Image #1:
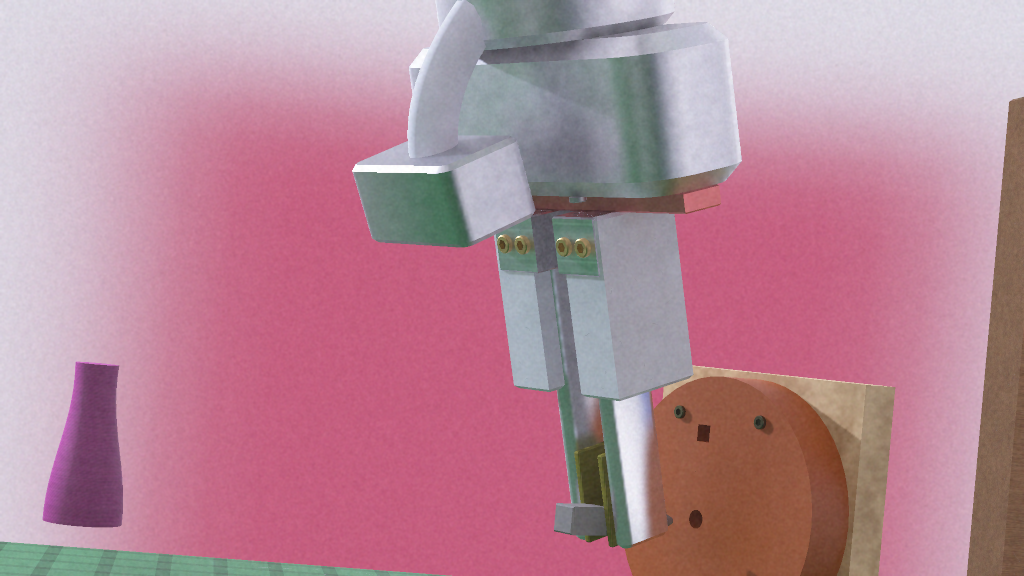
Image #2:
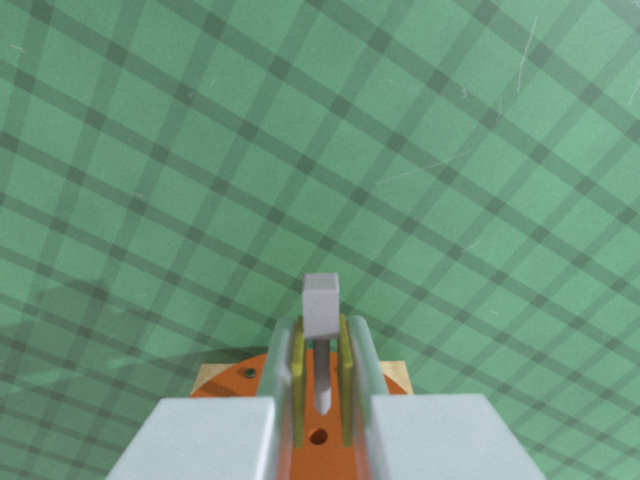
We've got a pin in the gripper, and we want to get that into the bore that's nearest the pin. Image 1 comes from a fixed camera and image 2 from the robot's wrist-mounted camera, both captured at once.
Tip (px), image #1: (670, 520)
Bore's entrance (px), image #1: (695, 519)
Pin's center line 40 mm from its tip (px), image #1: (572, 519)
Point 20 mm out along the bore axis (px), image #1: (648, 518)
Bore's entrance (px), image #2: (318, 436)
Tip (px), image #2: (322, 411)
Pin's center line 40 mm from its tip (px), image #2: (320, 293)
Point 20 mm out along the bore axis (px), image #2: (316, 386)
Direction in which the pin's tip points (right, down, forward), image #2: [0.01, 0.90, 0.44]
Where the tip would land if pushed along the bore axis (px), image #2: (322, 433)
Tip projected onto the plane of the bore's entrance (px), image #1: (692, 521)
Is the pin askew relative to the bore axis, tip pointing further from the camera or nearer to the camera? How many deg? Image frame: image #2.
0°
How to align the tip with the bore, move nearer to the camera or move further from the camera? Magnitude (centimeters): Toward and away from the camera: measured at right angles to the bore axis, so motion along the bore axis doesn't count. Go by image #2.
Nearer, 0.07 cm
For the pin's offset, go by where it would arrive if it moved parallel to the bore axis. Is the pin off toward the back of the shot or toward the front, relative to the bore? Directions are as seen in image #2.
Toward the back
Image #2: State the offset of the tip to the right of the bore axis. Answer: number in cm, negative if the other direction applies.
+0.14
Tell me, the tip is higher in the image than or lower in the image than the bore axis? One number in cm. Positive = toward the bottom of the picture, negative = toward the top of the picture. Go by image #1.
+0.06
